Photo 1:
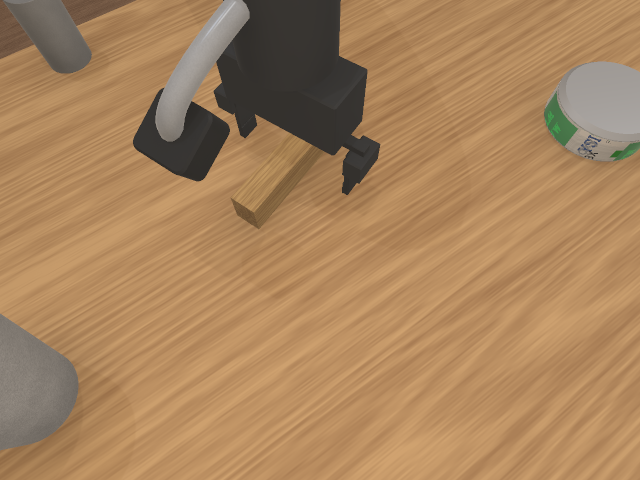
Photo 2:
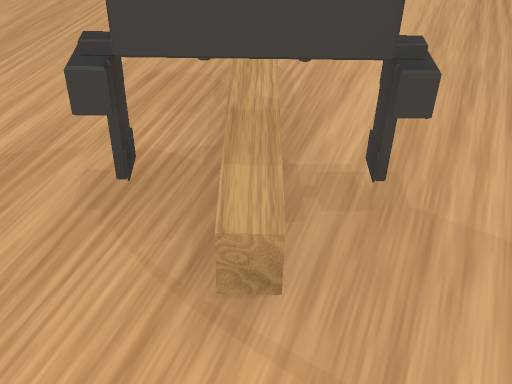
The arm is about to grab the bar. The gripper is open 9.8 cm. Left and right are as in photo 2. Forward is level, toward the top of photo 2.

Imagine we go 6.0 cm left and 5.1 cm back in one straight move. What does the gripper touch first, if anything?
The bar
